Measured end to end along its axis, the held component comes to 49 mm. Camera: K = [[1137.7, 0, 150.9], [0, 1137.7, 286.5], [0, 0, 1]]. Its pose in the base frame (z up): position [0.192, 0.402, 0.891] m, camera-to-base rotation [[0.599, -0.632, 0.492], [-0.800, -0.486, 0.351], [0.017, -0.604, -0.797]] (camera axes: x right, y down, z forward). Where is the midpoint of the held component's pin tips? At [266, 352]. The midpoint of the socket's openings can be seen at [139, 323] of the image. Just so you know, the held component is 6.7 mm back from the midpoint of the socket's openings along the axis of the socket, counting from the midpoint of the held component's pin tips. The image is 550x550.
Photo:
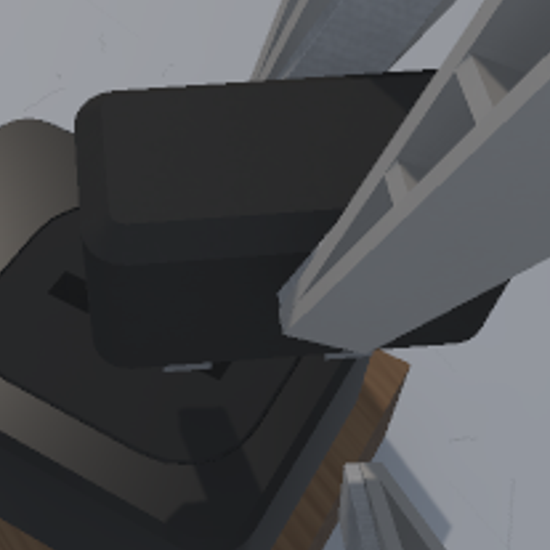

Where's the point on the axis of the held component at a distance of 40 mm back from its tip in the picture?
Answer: [300, 195]
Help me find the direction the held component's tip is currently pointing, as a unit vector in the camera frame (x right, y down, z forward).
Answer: [0.00, 0.46, 0.89]
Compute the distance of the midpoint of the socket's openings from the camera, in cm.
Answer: 16.6 cm
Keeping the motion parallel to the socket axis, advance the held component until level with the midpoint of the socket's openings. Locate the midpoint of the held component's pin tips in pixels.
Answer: [261, 378]
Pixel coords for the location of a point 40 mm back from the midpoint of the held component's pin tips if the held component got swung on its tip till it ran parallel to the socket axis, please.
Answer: [302, 145]
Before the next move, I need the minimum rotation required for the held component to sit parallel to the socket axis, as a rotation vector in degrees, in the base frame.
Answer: [-5, 8, 0]
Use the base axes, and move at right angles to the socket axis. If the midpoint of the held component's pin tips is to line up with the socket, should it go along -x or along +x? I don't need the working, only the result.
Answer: -x
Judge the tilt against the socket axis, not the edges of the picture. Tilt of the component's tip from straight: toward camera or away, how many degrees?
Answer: Away, 9.6°
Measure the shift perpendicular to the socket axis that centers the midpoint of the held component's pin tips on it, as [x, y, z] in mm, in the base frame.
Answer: [-2.9, 19.3, 0.0]
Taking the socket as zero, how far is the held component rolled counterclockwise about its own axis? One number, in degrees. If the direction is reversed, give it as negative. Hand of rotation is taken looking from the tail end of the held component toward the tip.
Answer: 36.0
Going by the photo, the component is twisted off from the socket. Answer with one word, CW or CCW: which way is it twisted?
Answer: CCW
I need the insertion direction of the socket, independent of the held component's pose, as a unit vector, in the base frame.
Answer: [0.00, 0.00, -1.00]
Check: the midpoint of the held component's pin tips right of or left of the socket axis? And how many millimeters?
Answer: right, 18.0 mm
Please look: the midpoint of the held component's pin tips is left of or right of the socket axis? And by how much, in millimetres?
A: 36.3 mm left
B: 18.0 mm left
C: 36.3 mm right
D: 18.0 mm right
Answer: D
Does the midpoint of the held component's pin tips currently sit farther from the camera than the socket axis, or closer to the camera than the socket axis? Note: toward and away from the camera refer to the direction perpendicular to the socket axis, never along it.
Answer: closer
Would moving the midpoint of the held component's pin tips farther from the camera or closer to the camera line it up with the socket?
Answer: farther
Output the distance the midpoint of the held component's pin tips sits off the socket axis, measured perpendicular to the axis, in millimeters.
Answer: 19.5 mm
